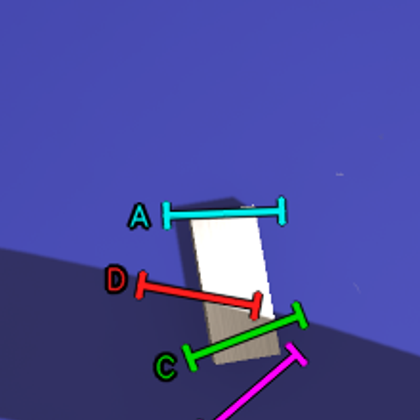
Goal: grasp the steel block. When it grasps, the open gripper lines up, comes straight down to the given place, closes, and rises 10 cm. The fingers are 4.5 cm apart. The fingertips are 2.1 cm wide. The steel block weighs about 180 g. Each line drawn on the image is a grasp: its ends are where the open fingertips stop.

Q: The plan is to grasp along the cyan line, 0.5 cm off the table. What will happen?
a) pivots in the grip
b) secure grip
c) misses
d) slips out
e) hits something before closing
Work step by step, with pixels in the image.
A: Open fingertips: (166, 215) and (281, 211)
Way in: clear.
The fingers overlap it by 1.1 cm from their tips.
Width at the pads: 2.5 cm
Once gripped, the pads press on it head-on.
Weight: about 180 g
Center of mass: (232, 283), 2.4 cm horizontally from the middle of where it's gripped
The pads can hold that.
Answer: b
